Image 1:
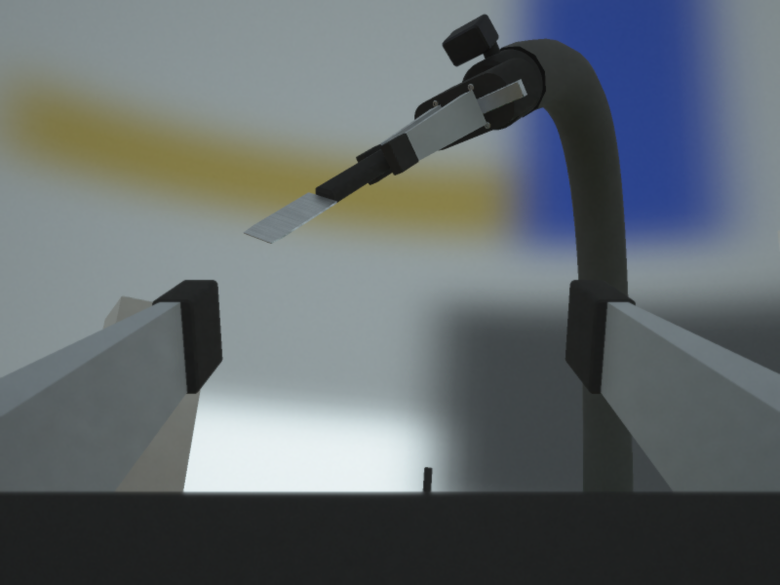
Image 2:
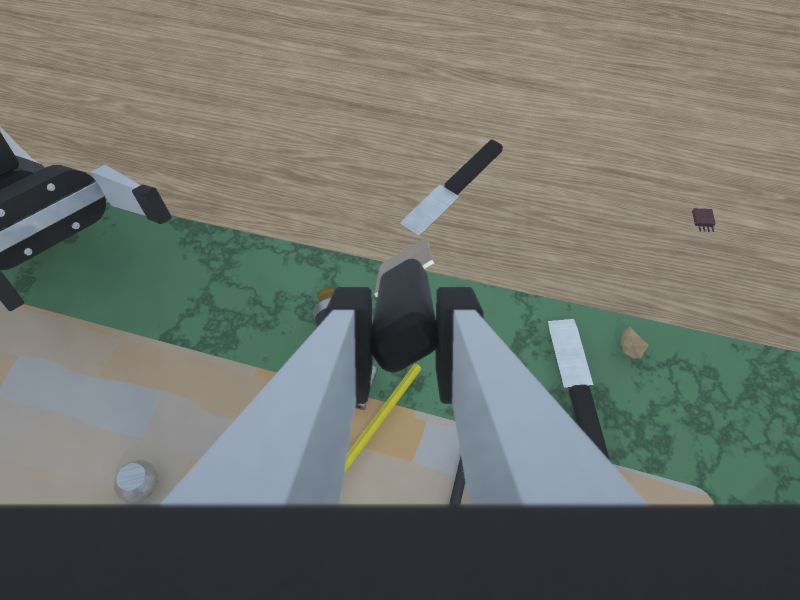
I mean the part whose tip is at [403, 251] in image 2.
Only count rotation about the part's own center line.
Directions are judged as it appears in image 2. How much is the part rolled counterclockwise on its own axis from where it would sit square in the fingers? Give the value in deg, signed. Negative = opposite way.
+31
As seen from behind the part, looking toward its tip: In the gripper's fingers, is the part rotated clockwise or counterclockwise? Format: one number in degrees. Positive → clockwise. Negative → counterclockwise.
-31
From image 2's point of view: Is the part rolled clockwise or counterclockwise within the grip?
counterclockwise
